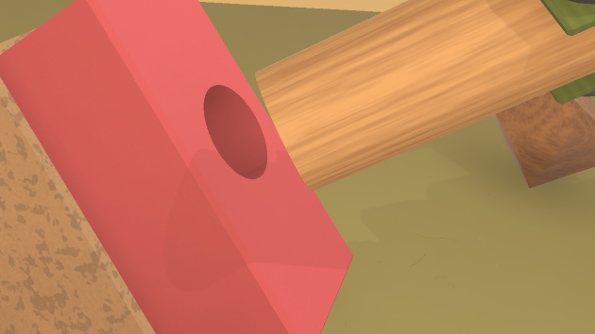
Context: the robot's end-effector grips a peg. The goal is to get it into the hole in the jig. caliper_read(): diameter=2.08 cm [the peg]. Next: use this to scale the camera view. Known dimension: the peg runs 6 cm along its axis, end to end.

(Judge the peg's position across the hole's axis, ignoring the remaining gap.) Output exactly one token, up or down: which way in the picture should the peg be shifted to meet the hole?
up

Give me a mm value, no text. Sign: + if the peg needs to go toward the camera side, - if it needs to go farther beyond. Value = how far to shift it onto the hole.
-28.4

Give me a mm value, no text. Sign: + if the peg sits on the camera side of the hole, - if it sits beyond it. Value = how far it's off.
28.4

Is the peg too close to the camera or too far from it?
Too close

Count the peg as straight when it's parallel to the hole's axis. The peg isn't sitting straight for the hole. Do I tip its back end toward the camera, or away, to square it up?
Toward
